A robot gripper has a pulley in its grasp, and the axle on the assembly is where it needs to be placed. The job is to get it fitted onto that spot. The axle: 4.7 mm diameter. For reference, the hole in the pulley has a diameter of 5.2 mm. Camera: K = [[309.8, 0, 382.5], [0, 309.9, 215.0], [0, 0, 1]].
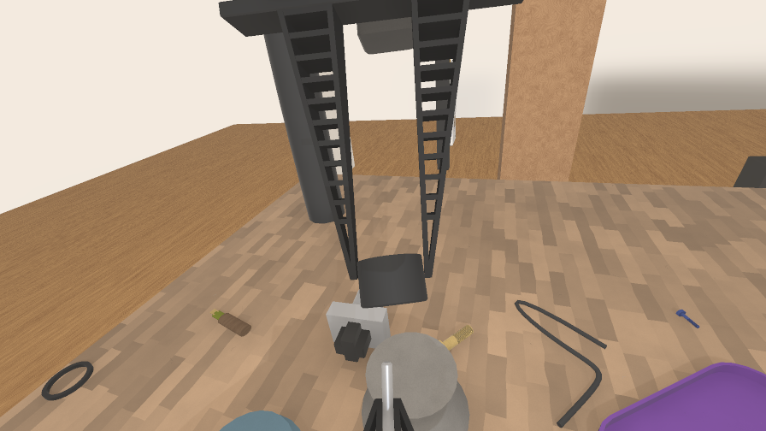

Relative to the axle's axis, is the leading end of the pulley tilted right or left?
right
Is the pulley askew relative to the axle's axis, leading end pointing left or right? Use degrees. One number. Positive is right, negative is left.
5
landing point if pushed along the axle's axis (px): (396, 362)
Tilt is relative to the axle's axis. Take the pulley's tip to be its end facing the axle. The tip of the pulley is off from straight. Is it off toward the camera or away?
toward
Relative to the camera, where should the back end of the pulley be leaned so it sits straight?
Toward the camera
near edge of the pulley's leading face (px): (395, 305)
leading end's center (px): (394, 304)
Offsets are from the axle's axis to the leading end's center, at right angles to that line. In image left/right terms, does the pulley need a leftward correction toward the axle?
Yes
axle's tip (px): (386, 362)
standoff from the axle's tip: 24.0 mm
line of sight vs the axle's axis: 78 deg
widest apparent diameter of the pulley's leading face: 67 px
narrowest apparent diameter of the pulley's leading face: 2 px
